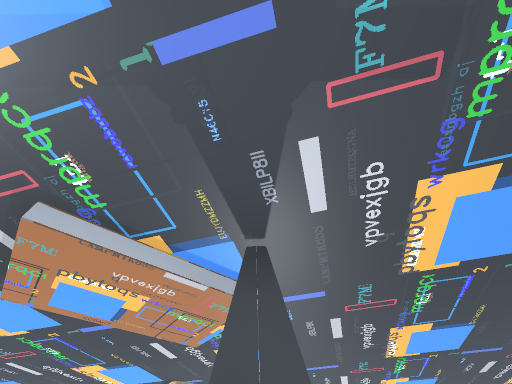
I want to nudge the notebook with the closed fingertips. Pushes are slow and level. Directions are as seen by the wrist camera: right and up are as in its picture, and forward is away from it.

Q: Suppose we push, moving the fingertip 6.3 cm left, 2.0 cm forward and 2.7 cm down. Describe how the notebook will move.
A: It slides along with almost no turn.

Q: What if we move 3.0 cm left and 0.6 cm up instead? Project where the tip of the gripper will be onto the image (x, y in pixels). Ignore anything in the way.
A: (202, 239)

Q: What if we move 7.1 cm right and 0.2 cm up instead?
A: (383, 246)
